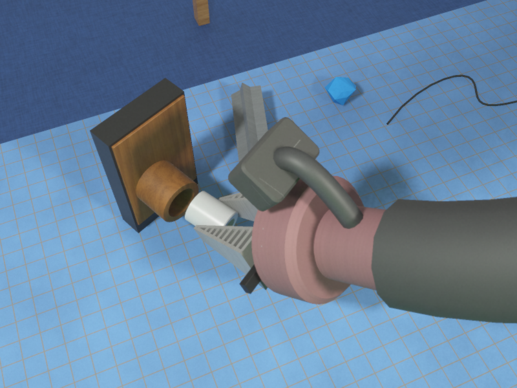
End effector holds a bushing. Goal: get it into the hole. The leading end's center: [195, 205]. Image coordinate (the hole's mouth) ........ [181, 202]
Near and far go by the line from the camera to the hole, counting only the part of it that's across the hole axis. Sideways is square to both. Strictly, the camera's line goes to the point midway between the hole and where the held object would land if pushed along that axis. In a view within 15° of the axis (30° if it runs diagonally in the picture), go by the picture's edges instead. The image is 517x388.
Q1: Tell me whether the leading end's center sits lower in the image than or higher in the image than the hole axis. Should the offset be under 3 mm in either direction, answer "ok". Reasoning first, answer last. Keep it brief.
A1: Leading end at [195, 205], hole at [181, 202]
Gap along the axis ≈ 11.4 mm
Pushed straight in, it lands at [185, 197]
Its miss has a component of 6.7 px up in the image
Scale that way ≈ 1.28 px/mm
Offset = 6.7 / 1.28 = 5.2 mm
Final answer: Higher
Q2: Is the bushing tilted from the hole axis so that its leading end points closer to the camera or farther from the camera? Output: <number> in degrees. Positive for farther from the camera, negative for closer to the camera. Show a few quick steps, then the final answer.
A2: If it were straight, the bushing would be seen about 63° from end-on
It's seen about 72° from end-on
Its rear end leans 72 - 63 = 9° farther from the camera, so its leading end points closer to the camera
Final answer: -9
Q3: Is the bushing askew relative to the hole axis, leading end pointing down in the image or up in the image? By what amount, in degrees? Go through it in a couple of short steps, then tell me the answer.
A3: Leading end at [195, 205]
20 mm back along its center line: [216, 219]
If it were straight, that would be at [213, 220]
The difference has a component of 2.8 px up in the image
At about 1.31 px/mm, that's 2.8 / 1.31 = 2.1 mm
Its rear end leans asin(2.1 / 20) = 6° that way, so its leading end points down in the image
Final answer: Down, 6 degrees
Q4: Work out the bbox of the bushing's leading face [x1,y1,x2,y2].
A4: [184, 190, 205, 220]
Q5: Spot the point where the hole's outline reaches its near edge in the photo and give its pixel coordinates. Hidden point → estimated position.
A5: [175, 197]
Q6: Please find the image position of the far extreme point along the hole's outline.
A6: [187, 207]
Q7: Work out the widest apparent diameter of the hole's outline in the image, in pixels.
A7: 35 px
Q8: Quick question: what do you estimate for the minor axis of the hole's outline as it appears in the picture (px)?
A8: 16 px
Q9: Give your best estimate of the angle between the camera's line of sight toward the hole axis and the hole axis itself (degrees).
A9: 62 degrees
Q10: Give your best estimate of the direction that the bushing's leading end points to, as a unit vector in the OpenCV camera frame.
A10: [-0.82, -0.52, 0.23]
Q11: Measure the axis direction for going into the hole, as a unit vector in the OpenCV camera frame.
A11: [-0.73, -0.56, 0.38]
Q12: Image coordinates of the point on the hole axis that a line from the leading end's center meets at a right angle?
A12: [191, 211]
